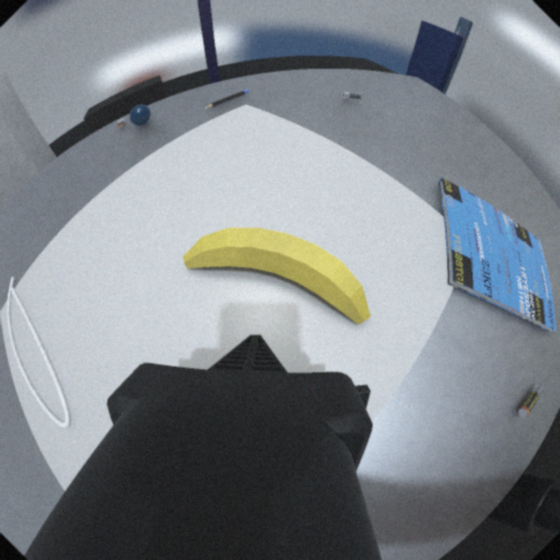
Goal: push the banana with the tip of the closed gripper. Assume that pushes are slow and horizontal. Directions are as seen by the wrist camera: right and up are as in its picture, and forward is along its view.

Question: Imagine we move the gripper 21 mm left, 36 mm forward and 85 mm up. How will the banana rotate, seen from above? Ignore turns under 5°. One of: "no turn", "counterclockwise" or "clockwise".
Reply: clockwise

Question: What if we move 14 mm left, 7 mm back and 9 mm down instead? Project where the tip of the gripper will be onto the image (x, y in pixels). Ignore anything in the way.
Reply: (234, 355)
